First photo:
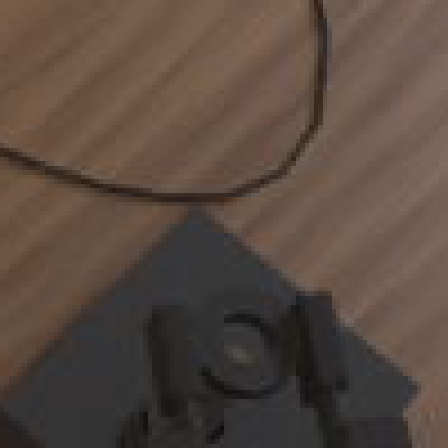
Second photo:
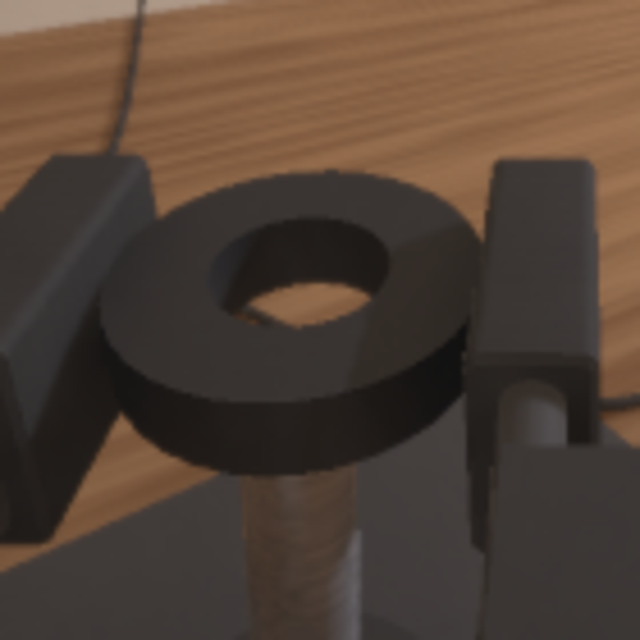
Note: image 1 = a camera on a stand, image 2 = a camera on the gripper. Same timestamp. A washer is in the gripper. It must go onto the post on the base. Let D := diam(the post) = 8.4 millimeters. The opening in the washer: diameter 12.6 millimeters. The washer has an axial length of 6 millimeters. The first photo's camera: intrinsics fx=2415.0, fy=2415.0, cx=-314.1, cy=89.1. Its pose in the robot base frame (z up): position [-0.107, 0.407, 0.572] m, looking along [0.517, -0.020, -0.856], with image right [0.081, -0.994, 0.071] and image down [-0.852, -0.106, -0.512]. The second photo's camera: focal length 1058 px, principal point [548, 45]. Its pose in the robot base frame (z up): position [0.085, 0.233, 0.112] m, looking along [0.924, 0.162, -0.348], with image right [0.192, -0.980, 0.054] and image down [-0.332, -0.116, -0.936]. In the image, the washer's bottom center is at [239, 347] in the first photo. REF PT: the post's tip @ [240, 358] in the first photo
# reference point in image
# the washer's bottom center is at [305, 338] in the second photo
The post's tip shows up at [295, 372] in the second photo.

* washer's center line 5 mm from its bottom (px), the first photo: [245, 339]
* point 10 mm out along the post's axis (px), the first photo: [251, 340]
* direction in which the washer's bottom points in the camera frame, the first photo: [-0.06, 0.45, 0.89]
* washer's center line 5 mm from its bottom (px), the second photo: [301, 281]
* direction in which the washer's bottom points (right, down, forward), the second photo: [-0.03, 0.91, 0.42]
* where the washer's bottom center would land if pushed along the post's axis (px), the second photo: [306, 350]
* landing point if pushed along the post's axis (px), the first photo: [238, 348]
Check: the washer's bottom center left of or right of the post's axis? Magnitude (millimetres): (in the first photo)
left, 0.1 mm
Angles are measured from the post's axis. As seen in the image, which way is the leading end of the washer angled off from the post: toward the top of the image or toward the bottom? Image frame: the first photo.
top
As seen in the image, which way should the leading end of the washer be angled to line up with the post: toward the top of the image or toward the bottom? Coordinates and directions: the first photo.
bottom
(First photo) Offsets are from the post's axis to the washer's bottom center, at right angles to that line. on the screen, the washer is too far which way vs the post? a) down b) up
b
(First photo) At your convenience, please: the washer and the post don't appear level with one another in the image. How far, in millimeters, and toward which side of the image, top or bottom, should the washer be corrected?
Toward the bottom, 2.6 mm
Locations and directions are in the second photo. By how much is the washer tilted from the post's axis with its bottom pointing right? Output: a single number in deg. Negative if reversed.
2
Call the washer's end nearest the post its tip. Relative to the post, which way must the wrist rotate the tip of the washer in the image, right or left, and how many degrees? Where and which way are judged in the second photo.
Left, 2 degrees
